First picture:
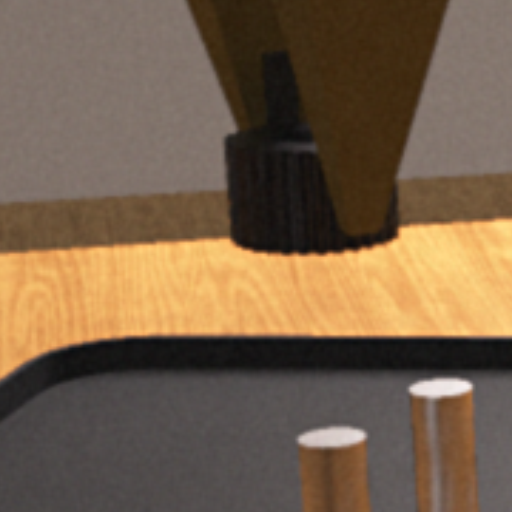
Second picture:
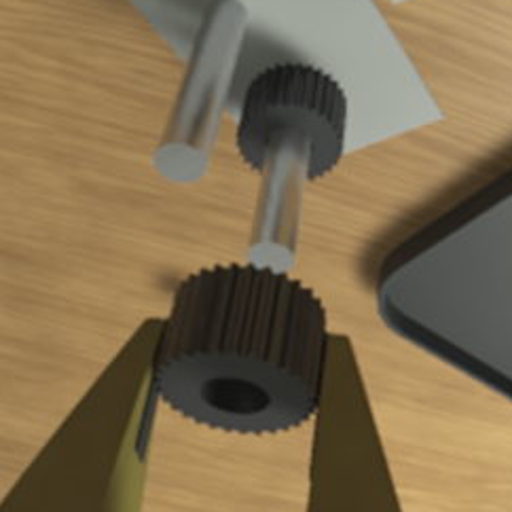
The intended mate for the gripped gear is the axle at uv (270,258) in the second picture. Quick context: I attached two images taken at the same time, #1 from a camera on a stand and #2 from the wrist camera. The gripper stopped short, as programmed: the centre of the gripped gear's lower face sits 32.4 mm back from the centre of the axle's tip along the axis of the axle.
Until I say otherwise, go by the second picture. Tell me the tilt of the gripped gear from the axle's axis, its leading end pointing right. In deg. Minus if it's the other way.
1
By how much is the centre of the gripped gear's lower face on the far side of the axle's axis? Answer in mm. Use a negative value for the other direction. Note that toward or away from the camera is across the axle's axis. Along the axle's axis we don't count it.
-22.0
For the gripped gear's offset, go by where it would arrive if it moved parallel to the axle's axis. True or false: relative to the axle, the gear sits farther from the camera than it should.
False
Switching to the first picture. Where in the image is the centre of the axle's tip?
[440, 387]
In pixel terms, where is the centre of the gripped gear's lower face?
[316, 237]
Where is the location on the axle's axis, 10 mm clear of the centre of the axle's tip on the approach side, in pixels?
[437, 337]
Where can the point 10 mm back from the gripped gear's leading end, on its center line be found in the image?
[312, 184]
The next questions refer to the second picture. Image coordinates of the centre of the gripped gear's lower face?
[250, 311]
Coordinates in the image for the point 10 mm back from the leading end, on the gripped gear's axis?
[242, 355]
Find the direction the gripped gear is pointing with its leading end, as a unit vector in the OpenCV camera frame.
[0.11, -0.84, 0.53]
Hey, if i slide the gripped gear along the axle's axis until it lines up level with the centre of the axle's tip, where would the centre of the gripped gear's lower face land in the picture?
[270, 193]
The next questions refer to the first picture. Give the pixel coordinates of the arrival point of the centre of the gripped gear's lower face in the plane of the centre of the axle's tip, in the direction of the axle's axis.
[328, 406]
